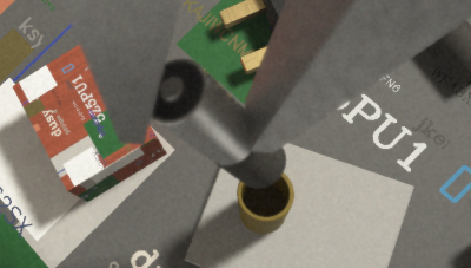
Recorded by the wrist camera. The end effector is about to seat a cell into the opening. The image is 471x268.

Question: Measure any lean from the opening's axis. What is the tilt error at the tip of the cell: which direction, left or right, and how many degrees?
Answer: Right, 20°
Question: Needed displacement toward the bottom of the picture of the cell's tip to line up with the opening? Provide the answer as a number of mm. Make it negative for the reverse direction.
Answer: 3.8
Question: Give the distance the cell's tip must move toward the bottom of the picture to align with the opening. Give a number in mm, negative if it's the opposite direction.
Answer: 3.8
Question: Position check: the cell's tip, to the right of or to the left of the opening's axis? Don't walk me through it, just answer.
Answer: Left
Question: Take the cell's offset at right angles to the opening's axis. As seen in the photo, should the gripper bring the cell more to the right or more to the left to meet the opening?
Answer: It should bring it more to the right.
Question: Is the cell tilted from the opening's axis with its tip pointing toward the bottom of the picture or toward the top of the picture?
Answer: Down
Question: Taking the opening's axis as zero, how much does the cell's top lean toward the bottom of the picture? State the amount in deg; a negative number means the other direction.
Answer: -6
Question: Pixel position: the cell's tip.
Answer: [260, 162]
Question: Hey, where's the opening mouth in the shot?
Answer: [265, 193]
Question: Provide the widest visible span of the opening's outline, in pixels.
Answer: 49
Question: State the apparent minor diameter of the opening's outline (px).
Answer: 47
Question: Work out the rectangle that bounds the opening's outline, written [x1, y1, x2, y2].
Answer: [241, 169, 289, 217]
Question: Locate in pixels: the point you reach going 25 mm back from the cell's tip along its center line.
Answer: [223, 131]
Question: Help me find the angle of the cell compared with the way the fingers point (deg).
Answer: 37
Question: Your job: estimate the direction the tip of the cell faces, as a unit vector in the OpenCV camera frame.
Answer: [0.53, 0.32, 0.79]
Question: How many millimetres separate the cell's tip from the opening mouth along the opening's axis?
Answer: Can't tell exactly from nearly end-on: about 15 to 35 mm. A look from the side would settle it.
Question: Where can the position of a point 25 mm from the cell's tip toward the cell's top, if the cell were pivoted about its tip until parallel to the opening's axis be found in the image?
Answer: [262, 139]
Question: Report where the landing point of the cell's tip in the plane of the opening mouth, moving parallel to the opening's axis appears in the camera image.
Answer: [258, 181]
